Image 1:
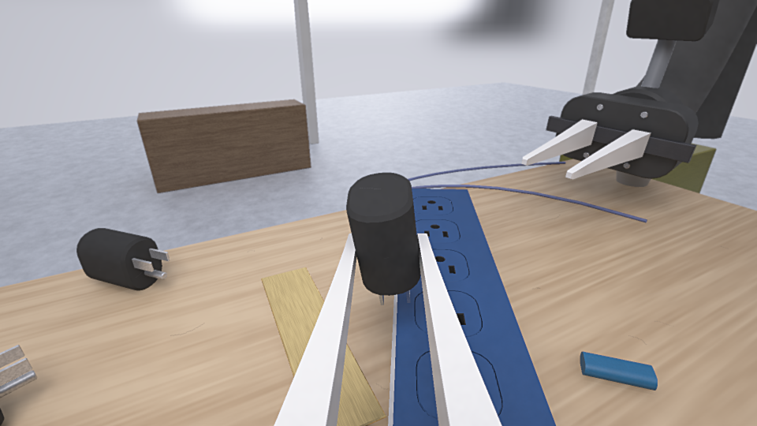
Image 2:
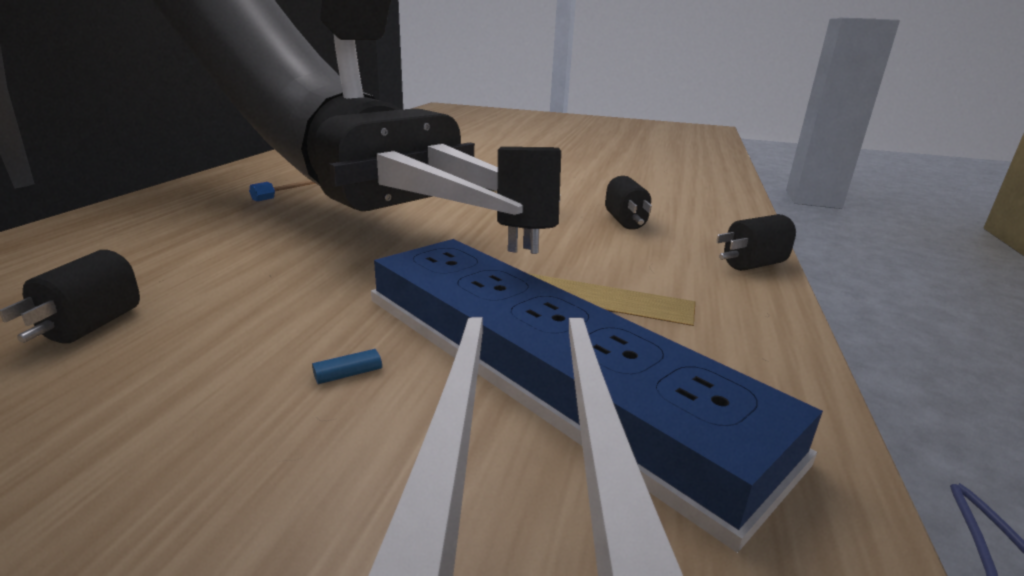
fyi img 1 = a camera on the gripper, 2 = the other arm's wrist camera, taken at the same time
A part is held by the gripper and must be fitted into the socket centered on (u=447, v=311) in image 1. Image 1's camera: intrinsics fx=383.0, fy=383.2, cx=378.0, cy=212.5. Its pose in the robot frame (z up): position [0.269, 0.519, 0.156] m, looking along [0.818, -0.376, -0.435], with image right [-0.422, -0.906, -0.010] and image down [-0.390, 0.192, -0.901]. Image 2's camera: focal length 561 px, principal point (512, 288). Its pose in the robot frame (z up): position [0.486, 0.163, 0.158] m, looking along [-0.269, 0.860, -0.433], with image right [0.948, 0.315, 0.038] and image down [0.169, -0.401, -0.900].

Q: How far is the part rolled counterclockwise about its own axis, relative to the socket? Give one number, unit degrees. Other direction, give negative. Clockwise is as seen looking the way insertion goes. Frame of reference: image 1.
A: +3

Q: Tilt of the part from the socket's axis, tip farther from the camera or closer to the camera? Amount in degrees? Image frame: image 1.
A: farther, 10°

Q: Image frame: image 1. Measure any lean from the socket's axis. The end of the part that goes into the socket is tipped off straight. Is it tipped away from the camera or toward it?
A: away

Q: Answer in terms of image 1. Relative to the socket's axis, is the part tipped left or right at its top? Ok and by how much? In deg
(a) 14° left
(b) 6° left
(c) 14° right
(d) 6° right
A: b

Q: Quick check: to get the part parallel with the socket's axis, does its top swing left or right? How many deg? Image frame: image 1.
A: right, 6°

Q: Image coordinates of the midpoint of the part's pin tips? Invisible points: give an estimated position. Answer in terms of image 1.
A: (395, 291)

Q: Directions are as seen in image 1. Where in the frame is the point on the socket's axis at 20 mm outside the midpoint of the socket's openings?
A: (449, 278)

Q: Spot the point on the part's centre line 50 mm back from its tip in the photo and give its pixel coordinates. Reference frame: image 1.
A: (381, 208)

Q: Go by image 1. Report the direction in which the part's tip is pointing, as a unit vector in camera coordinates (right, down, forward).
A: [0.14, 0.81, 0.56]

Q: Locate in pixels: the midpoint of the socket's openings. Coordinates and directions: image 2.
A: (492, 284)

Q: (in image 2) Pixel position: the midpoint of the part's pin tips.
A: (526, 252)

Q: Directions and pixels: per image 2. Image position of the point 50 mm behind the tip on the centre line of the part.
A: (528, 161)

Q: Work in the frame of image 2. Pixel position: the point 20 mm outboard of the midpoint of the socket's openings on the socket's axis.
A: (493, 250)

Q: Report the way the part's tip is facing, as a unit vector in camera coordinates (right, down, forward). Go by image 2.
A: [-0.02, 0.97, 0.24]

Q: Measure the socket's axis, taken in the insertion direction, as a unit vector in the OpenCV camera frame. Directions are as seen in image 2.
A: [-0.04, 0.90, 0.43]

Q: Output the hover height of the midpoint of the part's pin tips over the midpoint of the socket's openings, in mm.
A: 12 mm

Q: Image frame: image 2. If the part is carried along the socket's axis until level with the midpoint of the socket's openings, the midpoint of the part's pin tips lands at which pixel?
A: (525, 271)

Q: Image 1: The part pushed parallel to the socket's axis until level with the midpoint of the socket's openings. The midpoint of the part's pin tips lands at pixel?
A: (395, 311)

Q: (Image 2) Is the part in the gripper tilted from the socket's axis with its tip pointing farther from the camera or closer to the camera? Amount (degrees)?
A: closer, 12°

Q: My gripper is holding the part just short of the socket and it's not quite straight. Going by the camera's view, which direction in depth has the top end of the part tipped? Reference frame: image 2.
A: Away from the camera
